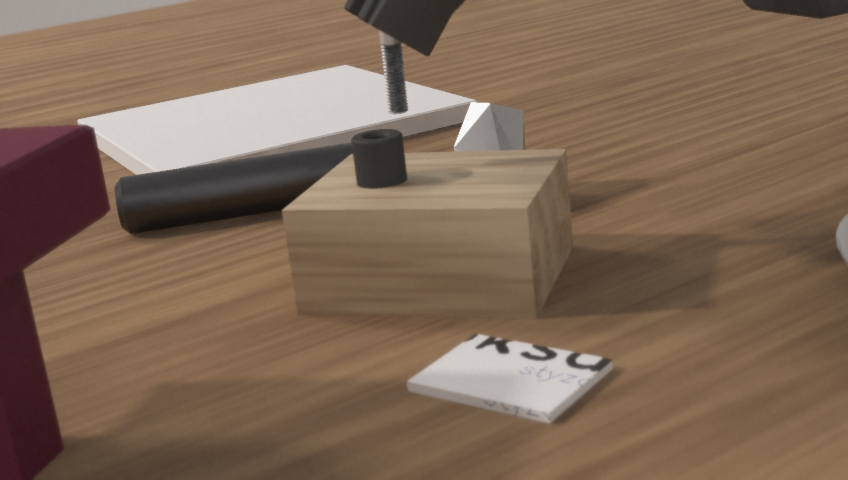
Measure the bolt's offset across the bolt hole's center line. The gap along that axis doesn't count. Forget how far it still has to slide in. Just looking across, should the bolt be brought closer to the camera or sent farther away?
closer
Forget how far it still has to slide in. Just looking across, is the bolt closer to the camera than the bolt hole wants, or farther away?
farther away
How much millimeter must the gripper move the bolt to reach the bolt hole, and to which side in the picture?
5.7 mm to the left
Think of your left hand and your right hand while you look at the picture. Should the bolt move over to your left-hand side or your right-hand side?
It should move over to the left-hand side.
